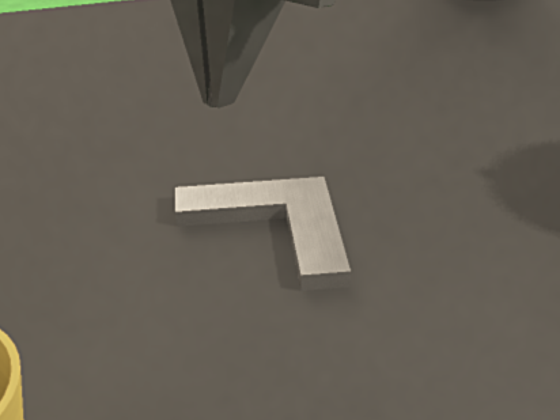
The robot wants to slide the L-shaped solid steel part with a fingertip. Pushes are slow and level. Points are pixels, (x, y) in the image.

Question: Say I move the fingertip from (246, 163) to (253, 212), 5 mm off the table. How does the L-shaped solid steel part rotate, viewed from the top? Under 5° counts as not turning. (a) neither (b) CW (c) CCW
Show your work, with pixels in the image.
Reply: In the image, it goes mostly down.
The center of mass is at (278, 218).
The push's line passes left of the center of mass.
Pushing down, left of the center of mass, turns it counterclockwise.
Answer: c
